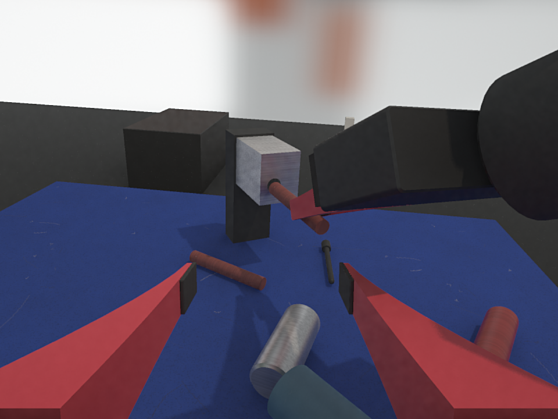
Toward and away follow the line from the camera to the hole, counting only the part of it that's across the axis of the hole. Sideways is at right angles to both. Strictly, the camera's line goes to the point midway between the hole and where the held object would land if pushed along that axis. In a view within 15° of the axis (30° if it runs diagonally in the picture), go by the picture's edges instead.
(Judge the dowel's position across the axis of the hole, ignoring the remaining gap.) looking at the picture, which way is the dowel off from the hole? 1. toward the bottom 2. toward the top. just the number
1
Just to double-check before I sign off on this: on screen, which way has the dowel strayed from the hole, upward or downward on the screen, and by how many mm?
Downward, 2 mm
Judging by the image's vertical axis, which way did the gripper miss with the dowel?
Down
